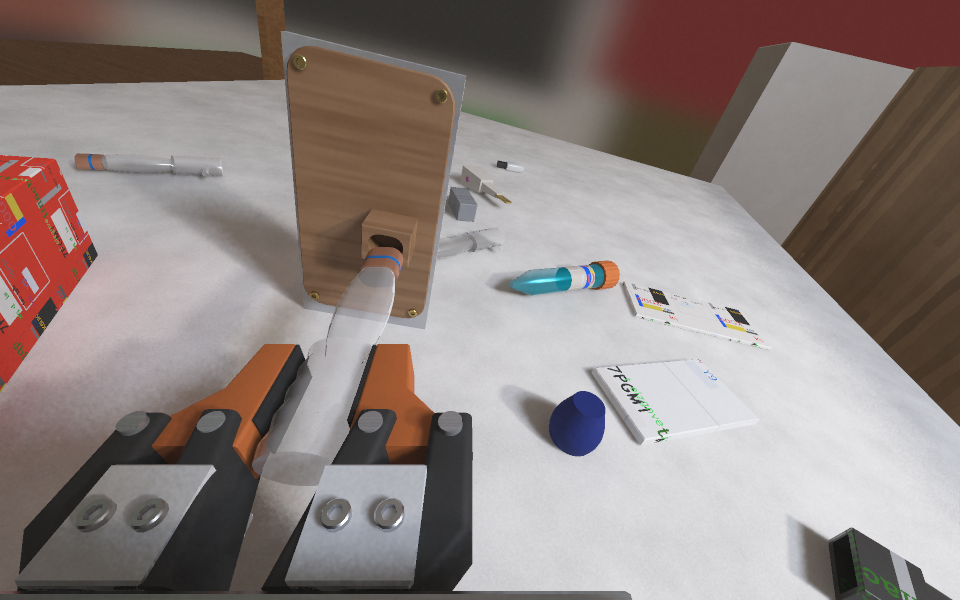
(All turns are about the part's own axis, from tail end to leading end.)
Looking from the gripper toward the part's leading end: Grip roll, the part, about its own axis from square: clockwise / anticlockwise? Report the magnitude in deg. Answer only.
0°
